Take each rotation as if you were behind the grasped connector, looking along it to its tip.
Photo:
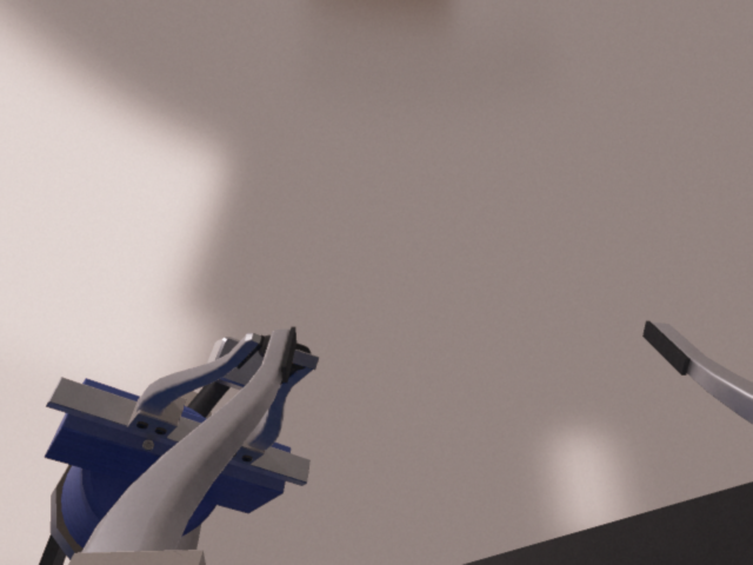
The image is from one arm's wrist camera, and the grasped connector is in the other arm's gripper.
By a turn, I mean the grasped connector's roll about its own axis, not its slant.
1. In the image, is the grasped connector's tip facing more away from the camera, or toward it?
Toward

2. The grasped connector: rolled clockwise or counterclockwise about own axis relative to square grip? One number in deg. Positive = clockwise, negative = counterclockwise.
5
